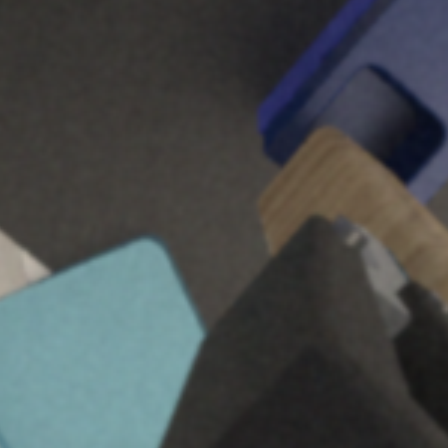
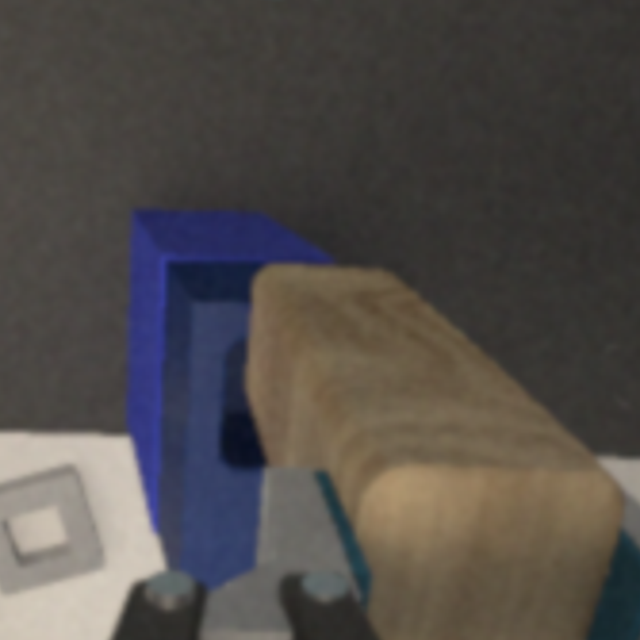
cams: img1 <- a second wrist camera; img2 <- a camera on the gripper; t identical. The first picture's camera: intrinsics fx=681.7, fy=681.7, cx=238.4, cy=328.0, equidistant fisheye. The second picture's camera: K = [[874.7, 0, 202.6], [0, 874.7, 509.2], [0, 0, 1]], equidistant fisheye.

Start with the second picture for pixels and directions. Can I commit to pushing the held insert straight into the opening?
Not yet. Tilt the held insert's rear end 6° right, pivoting on its tip. Move the held insert 2.7 mm left and 23.1 mm toward the bottom of the picture. Then push it straight in.
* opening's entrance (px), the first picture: (376, 137)
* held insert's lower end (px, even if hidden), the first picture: (331, 197)
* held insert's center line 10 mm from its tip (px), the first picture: (337, 207)
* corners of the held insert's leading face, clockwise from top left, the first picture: (325, 122), (405, 190), (335, 268), (254, 206)
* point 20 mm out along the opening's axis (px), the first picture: (387, 146)
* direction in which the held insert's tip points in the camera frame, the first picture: [-0.06, -0.46, 0.88]
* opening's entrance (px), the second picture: (292, 406)
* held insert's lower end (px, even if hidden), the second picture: (323, 338)
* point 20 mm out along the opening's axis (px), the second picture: (313, 435)
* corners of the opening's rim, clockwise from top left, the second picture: (228, 338), (365, 340), (349, 468), (219, 470)
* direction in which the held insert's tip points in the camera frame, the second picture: [-0.06, -0.46, 0.88]
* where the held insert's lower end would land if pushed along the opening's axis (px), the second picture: (306, 321)
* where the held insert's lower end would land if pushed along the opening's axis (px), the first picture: (326, 187)
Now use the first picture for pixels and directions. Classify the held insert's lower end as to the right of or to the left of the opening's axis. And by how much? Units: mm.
left, 15.6 mm
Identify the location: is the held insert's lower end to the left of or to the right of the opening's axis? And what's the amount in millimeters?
left, 15.6 mm
